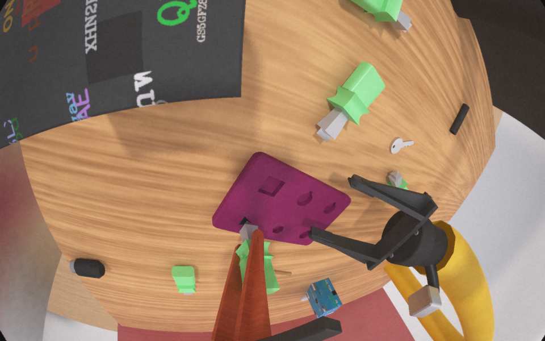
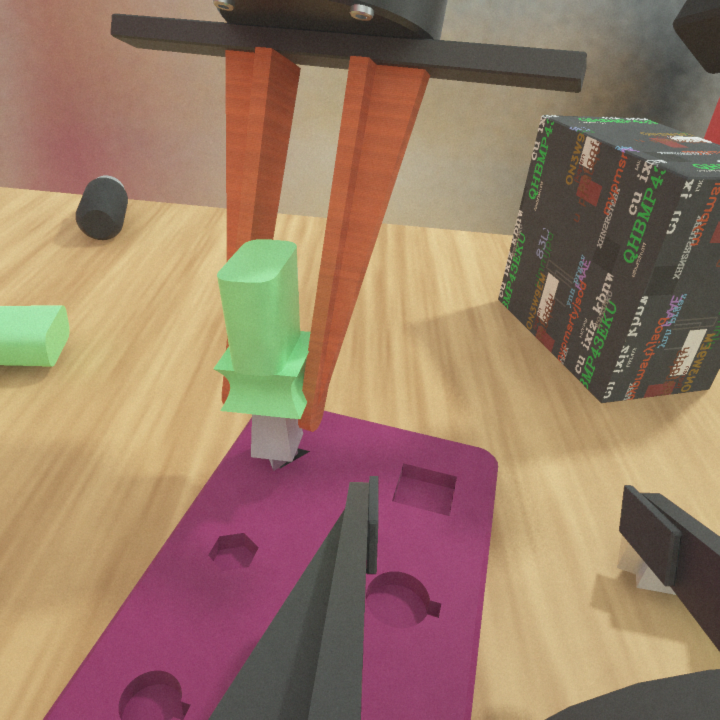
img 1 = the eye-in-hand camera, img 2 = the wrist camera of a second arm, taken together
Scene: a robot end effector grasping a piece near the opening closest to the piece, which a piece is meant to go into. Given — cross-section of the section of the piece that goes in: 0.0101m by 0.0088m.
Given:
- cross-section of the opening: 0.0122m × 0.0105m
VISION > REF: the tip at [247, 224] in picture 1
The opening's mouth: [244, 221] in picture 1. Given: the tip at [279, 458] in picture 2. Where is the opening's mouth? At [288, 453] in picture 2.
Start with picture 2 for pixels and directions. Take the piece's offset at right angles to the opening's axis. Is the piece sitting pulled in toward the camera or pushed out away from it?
Pulled in toward the camera, 2.9 mm.
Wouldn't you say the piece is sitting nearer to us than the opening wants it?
Yes
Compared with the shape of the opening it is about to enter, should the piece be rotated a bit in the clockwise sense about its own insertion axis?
Yes
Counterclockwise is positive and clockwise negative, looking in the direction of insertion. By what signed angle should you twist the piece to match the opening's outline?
-5°
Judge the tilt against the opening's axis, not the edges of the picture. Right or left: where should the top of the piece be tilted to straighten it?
right
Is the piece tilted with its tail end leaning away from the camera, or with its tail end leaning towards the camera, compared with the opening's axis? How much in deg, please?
Away, 2°
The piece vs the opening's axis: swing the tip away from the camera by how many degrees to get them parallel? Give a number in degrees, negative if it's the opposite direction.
2
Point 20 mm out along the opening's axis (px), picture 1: [249, 239]
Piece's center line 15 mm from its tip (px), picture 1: [250, 237]
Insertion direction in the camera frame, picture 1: [-0.29, -0.55, 0.78]
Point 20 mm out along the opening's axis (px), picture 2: [289, 401]
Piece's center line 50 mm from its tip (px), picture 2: [264, 311]
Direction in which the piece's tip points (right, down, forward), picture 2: [0.01, 0.85, 0.53]
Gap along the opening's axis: 0.0006 m
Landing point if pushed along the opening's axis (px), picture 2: [279, 460]
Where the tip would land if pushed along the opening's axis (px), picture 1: [247, 223]
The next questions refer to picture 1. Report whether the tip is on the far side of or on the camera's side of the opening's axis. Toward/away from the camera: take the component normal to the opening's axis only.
Far side
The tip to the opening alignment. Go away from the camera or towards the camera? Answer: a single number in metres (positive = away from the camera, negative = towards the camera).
-0.0035
